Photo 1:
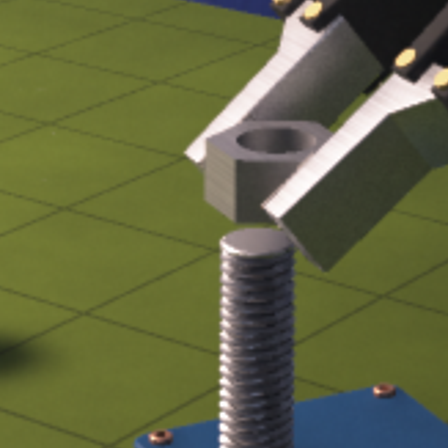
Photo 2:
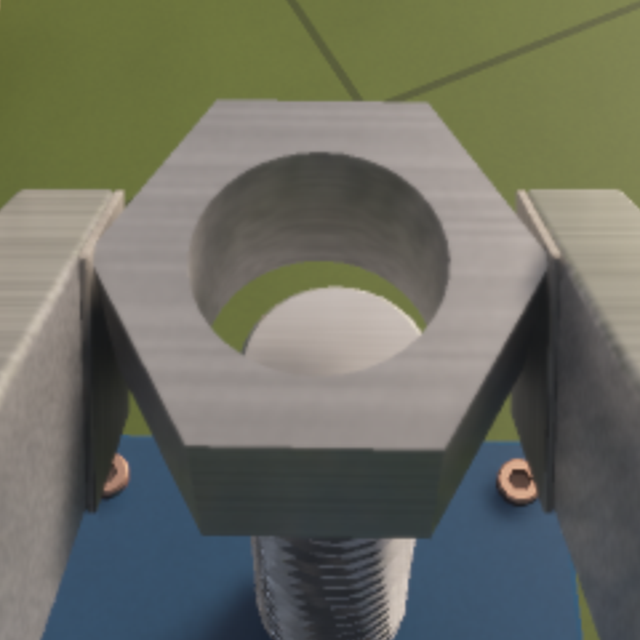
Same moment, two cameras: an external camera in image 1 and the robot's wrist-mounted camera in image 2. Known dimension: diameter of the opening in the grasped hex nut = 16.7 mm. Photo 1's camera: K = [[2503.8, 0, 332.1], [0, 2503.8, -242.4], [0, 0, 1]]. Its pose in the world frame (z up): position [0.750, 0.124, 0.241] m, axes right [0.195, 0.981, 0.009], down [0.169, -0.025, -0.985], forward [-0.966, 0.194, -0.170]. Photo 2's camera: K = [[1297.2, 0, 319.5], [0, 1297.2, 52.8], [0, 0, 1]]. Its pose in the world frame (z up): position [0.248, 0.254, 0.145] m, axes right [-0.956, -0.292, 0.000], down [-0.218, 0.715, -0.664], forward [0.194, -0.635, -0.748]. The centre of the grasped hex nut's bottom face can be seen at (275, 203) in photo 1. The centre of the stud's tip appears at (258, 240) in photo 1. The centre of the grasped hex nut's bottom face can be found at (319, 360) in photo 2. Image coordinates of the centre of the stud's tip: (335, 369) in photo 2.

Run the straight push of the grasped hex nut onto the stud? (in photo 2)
Not yet. Shift the grasped hex nut 1.2 mm right and 3.5 mm away from the camera. Then guide it straight on.

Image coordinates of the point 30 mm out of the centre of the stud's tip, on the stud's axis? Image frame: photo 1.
(258, 101)

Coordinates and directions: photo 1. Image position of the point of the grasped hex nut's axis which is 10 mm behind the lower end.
(276, 157)

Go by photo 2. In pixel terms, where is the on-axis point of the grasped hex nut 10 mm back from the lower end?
(319, 286)

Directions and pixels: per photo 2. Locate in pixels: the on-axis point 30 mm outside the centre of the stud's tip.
(340, 130)

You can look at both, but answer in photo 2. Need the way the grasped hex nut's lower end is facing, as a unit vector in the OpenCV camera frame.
[0.00, 0.66, 0.75]

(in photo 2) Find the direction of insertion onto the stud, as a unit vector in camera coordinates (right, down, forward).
[0.00, 0.66, 0.75]

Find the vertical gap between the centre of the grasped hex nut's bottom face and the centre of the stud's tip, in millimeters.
7.9

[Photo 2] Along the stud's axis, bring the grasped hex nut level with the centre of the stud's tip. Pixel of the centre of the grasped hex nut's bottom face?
(319, 411)

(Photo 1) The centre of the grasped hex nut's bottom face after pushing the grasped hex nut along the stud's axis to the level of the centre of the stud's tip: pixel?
(275, 239)
